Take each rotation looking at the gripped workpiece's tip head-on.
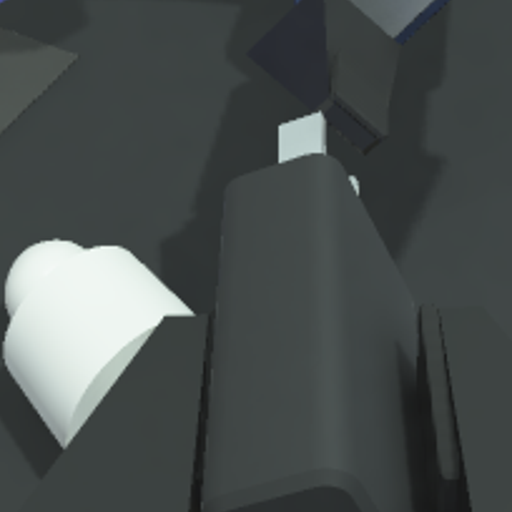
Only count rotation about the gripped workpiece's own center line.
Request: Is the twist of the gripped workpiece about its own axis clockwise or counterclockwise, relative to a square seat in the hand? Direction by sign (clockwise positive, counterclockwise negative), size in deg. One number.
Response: 21
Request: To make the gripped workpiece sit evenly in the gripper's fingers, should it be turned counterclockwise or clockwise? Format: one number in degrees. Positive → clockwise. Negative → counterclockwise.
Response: -21
